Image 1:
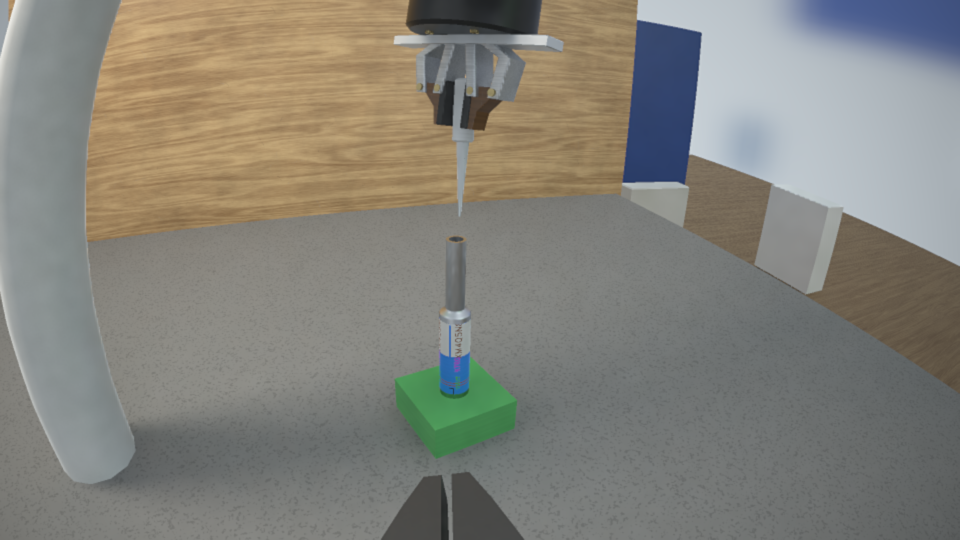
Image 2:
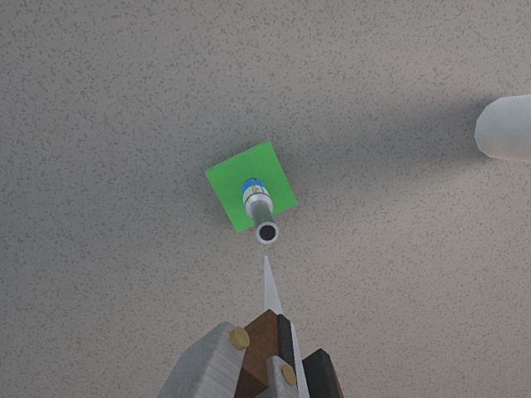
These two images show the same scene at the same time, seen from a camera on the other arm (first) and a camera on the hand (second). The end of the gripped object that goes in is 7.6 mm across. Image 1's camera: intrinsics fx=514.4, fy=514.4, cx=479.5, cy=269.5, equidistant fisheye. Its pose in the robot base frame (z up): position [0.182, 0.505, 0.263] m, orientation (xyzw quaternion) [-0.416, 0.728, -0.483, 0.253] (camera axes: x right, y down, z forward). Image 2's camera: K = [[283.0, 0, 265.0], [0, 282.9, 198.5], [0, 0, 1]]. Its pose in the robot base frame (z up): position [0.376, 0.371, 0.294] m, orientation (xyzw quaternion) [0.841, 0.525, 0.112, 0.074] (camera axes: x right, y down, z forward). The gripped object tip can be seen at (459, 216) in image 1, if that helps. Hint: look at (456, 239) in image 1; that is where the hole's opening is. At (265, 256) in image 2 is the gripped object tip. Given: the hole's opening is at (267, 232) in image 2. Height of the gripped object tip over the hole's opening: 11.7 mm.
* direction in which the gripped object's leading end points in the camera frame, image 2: [-0.08, -0.37, 0.93]

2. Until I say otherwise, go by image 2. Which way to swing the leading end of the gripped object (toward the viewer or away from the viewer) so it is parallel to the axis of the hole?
away

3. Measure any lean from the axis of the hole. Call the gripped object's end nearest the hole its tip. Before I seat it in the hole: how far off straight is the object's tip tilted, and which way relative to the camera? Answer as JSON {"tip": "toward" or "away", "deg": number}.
{"tip": "toward", "deg": 7}
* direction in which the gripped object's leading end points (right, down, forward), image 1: [-0.05, 0.96, 0.28]
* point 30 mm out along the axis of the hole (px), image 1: (457, 190)
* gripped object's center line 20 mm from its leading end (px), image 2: (269, 282)

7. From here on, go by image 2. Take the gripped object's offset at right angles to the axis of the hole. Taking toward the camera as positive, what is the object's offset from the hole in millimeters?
-6.9 mm
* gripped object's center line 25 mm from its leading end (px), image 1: (461, 174)
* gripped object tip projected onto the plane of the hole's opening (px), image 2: (263, 246)
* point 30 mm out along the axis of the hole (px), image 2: (275, 258)

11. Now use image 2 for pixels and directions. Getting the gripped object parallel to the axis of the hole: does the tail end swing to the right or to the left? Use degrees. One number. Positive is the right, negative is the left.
4

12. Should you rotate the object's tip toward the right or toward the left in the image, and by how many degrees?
Toward the left, 4°
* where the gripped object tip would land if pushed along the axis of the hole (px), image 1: (459, 234)

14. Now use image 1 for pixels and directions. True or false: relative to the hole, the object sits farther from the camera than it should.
True

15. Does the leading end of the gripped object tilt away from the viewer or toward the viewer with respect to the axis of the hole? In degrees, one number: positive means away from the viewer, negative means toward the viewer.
-8

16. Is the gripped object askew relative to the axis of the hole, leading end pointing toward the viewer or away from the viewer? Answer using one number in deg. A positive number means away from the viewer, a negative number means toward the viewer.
-8
